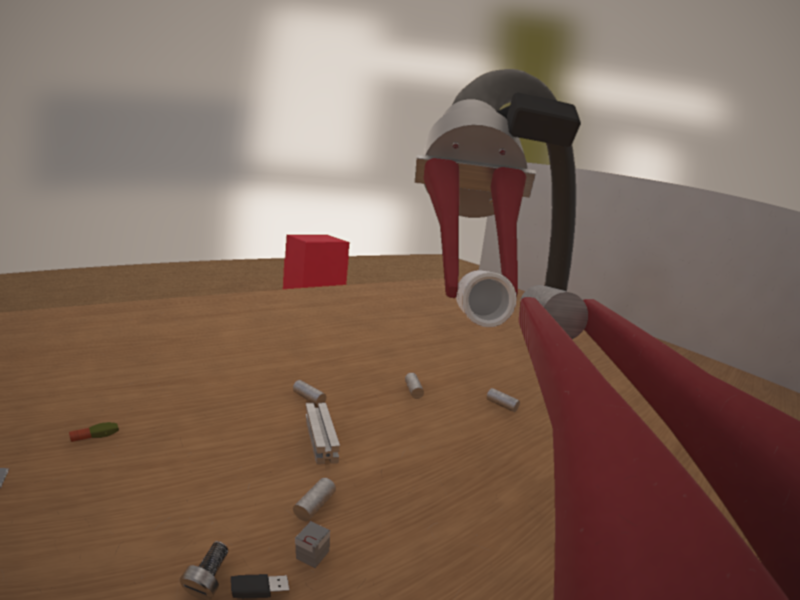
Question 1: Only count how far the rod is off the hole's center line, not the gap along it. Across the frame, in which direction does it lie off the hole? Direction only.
right

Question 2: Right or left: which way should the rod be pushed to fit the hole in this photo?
It should be pushed to the left.

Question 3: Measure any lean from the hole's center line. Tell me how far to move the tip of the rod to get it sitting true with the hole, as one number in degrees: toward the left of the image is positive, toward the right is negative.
2.8°

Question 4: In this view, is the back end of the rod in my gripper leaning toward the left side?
Yes

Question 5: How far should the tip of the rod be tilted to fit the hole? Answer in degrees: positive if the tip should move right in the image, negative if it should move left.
-2.8°
